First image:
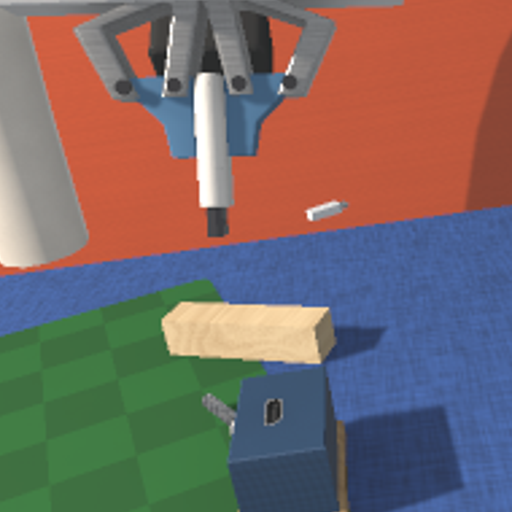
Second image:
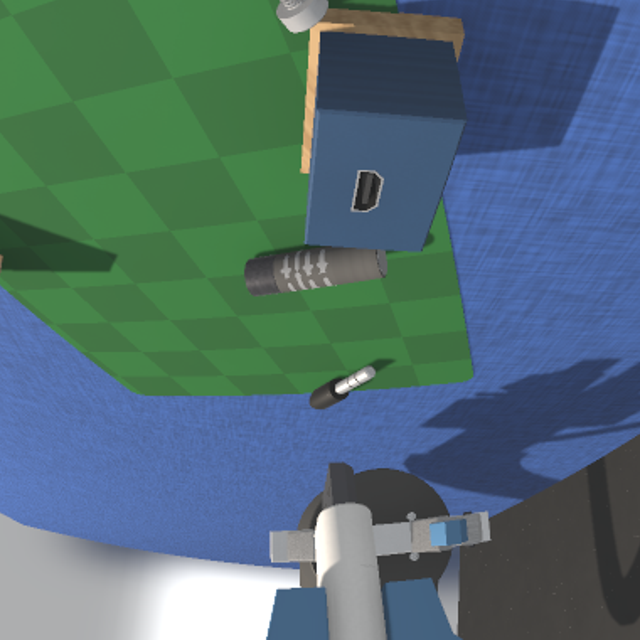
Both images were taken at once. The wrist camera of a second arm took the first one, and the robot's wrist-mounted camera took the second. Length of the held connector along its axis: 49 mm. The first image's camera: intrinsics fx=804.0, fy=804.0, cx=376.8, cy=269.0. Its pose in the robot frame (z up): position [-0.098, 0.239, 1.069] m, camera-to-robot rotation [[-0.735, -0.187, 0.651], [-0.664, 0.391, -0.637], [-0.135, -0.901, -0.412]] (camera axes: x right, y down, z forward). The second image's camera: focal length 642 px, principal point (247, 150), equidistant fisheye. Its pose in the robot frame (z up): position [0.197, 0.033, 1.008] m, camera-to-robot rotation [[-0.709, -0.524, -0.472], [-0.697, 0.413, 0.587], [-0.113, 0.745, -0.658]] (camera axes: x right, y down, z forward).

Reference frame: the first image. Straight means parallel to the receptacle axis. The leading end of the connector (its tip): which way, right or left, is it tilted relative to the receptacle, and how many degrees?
Left, 10°
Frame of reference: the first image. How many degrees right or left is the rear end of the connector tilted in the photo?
10° right.
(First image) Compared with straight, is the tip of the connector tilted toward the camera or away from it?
The tip is tilted 16° toward the camera.
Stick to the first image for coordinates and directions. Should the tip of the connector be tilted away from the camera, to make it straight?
Yes
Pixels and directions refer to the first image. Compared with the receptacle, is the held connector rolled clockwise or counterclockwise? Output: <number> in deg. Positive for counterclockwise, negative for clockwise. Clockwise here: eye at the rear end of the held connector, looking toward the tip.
0
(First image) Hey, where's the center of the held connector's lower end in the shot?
(219, 235)
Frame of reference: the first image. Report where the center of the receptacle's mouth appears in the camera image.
(273, 411)
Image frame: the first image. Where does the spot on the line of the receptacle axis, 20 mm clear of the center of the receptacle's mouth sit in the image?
(262, 361)
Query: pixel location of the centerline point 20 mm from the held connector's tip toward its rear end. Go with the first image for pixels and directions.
(215, 171)
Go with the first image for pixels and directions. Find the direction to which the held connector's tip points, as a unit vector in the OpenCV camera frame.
[0.03, 0.99, 0.12]
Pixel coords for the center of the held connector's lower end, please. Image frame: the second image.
(337, 480)
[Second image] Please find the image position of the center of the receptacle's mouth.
(367, 192)
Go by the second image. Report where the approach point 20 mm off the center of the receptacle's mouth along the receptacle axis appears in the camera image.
(367, 264)
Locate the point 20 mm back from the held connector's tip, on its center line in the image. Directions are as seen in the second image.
(347, 577)
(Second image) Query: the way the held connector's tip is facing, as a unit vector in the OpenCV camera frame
[0.00, -0.52, 0.86]
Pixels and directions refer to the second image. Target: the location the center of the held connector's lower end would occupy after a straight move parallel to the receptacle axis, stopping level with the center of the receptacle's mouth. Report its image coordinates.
(349, 193)
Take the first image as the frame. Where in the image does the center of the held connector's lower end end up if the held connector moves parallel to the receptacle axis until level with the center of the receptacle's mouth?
(261, 414)
